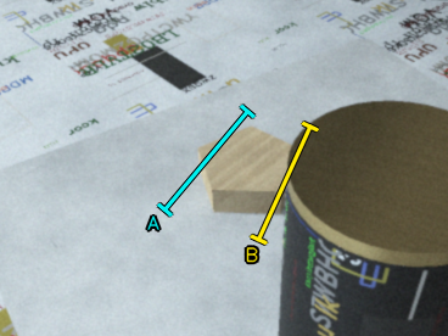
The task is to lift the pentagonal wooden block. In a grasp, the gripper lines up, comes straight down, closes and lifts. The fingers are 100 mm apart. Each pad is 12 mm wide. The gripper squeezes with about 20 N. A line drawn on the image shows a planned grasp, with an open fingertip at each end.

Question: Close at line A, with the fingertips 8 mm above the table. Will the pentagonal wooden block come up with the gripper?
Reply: No.
